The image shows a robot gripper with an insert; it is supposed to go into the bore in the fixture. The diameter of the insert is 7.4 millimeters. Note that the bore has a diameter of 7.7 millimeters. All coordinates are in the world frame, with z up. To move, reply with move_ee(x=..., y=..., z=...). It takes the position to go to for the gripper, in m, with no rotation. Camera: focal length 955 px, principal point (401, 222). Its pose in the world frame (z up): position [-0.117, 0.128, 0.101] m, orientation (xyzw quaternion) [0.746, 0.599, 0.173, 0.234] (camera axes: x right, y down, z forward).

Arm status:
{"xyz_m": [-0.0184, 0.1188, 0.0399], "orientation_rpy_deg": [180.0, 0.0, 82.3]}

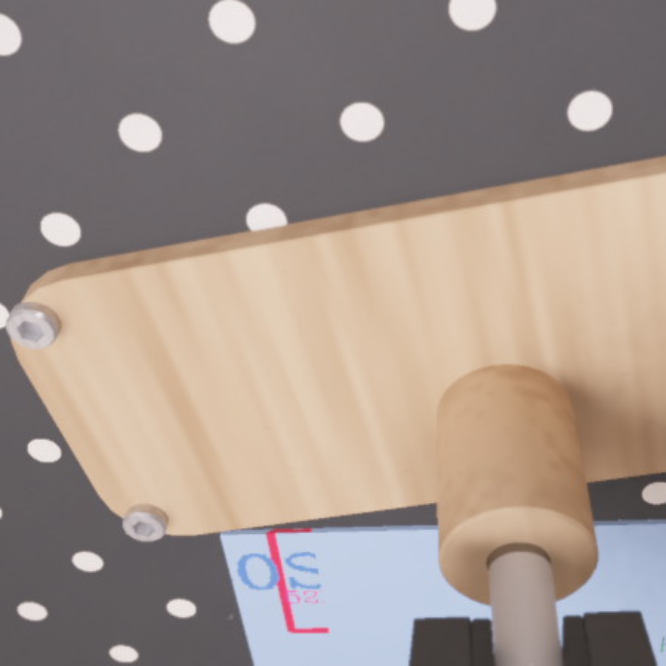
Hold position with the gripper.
move_ee(x=-0.0184, y=0.1188, z=0.0399)

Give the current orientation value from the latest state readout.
[180.0, 0.0, 82.3]
